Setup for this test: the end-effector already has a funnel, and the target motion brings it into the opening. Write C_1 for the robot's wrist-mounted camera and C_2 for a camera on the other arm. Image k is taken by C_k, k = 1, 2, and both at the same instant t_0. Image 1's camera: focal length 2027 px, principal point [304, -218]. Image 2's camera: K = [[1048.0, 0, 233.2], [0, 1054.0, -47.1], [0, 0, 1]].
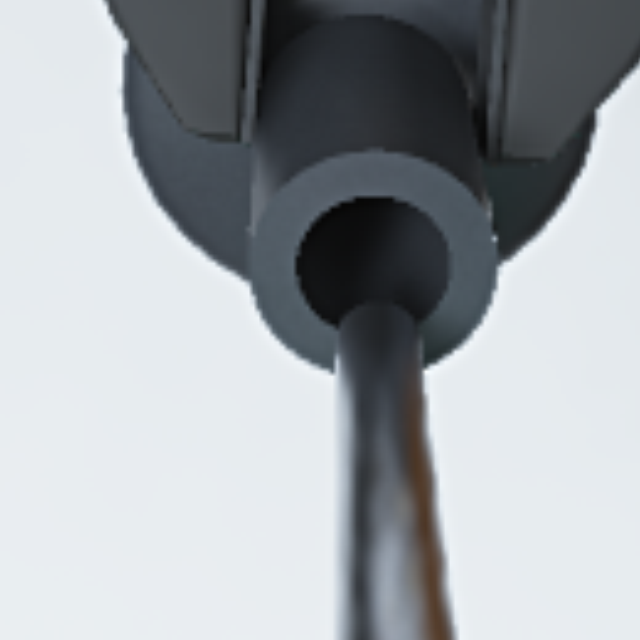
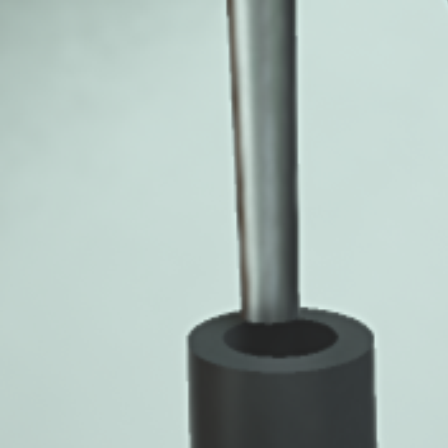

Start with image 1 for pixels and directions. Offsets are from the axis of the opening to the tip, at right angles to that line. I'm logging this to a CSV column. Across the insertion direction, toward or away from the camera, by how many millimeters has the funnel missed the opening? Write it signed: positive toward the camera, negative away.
-6
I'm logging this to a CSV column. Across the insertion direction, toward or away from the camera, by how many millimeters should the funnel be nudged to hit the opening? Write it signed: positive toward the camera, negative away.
6
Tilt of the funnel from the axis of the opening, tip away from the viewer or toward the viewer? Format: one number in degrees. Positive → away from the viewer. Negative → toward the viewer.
-3
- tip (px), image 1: [378, 338]
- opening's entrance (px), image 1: [373, 267]
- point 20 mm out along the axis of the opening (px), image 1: [383, 419]
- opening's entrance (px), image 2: [280, 336]
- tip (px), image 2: [270, 315]
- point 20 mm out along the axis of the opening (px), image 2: [274, 129]
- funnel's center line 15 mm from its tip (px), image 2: [266, 166]
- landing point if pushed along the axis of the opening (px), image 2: [270, 318]
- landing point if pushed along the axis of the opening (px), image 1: [377, 336]
